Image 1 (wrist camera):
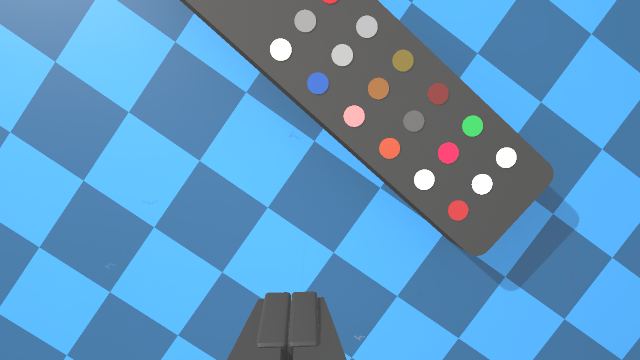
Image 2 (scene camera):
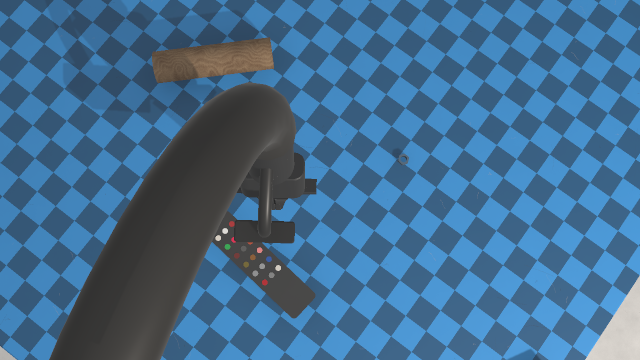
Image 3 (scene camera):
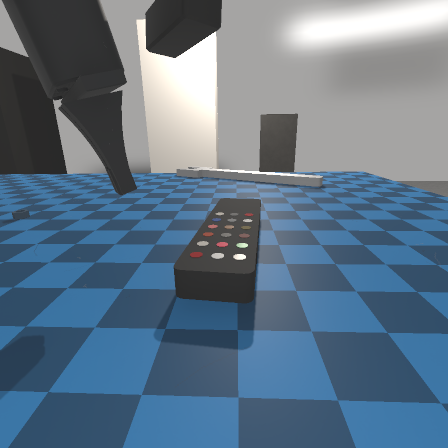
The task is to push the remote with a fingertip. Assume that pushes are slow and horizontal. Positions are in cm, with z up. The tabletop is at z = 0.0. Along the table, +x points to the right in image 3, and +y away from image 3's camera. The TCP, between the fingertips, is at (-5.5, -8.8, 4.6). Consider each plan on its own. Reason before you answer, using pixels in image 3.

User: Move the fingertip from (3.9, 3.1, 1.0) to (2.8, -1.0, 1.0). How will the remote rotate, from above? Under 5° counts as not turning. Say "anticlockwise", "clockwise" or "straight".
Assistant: Center of mass: (231, 232)
Path: (253, 200) to (246, 210)
The line of the push goes through the center of mass.
That leaves almost no lever to turn it.
Answer: straight

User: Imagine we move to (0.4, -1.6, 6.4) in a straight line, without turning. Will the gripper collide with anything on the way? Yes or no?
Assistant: Path of the gripper's tip: (126, 190) to (219, 152)
Height above the table: 4.6 cm to 6.4 cm
Nothing is in the way.
Answer: No

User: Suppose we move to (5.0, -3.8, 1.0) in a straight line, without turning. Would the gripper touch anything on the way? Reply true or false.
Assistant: Path of the gripper's tip: (126, 190) to (273, 218)
Height above the table: 4.6 cm to 1.0 cm
After 9.5 cm, a finger hits the remote at (239, 214).
Answer: true

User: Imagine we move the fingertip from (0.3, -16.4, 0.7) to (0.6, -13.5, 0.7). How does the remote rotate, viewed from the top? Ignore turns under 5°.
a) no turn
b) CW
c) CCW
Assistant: Center of mass: (231, 232)
Path: (214, 316) to (221, 281)
The line of the push goes through the center of mass.
That leaves almost no lever to turn it.
Answer: a

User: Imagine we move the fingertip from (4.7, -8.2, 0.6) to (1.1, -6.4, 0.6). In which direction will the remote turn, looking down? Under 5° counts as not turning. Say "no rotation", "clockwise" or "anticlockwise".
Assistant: Center of mass: (231, 232)
Path: (280, 243) to (229, 234)
The line of the push goes through the center of mass.
That leaves almost no lever to turn it.
Answer: no rotation
